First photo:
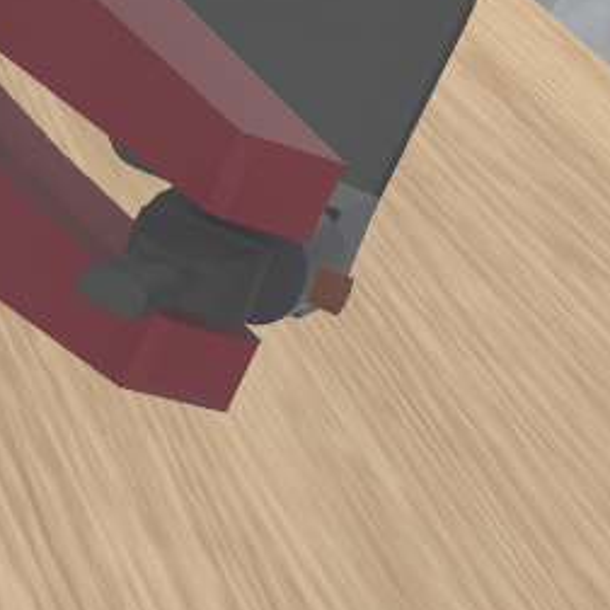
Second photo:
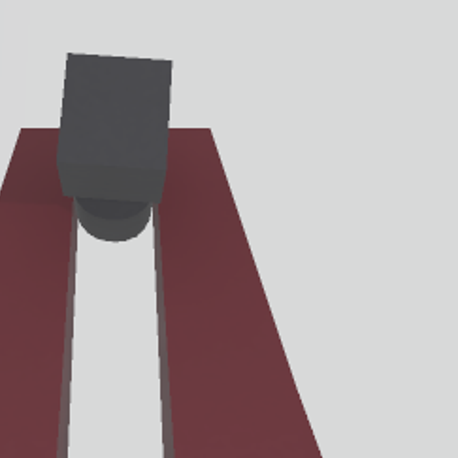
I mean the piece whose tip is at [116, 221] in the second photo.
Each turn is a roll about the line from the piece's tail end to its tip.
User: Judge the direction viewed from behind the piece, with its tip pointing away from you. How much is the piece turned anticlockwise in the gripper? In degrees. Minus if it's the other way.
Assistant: -4
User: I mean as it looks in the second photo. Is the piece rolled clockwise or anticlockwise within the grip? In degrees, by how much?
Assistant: 4° clockwise
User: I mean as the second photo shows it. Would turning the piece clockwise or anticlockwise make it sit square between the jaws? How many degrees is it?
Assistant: 4° anticlockwise
